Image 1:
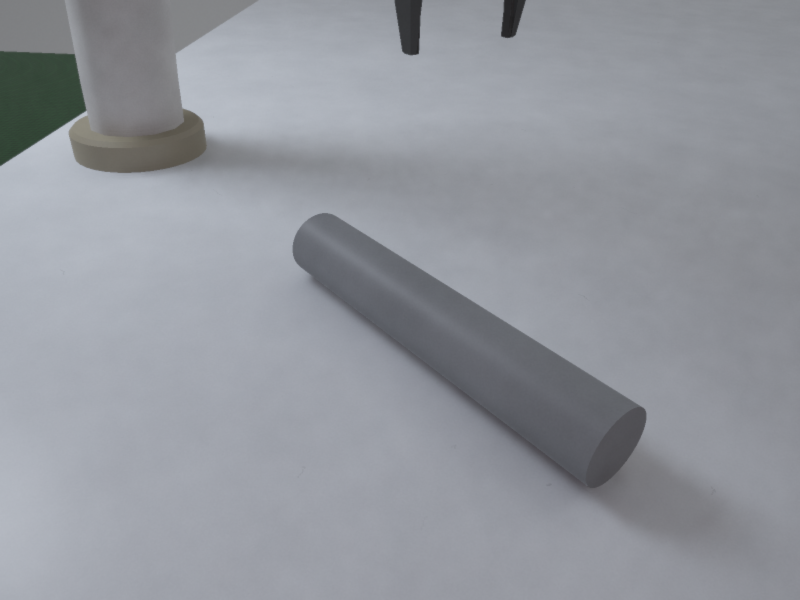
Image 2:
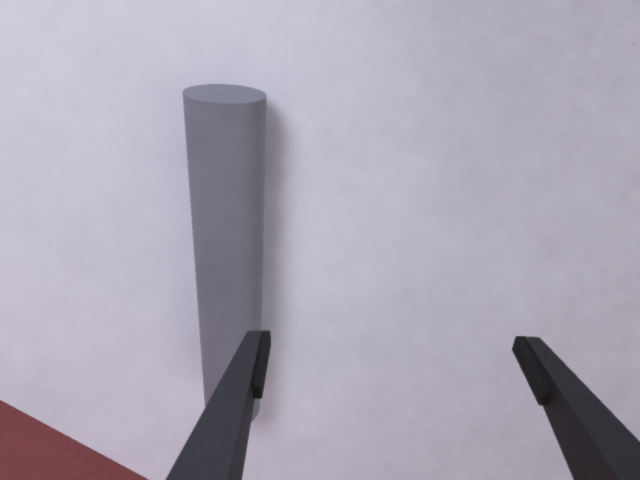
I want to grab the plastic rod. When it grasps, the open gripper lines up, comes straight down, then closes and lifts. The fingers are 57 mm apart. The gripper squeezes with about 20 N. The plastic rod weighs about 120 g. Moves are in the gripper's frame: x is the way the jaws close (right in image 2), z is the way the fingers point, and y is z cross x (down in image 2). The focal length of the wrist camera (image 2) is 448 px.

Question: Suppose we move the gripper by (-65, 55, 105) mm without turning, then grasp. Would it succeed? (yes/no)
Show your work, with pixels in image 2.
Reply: Open fingertips: (172, 272) and (285, 274)
Their height above the table: 3 mm
Way in: clear.
The fingers overlap it by 28 mm from their tips.
Width at the pads: 30 mm
Once gripped, the pads press on it about 5° from head-on.
Weight: about 120 g
Center of mass: (229, 282), 4 mm horizontally from the middle of where it's gripped
The pads can hold that.
Answer: yes

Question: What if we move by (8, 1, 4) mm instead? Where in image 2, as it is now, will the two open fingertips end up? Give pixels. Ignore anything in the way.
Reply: (305, 327) and (538, 332)

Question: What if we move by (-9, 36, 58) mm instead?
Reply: (268, 303) and (414, 306)

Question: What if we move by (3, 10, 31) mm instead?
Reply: (294, 291) and (481, 295)

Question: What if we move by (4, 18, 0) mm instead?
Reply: (289, 389) and (512, 394)
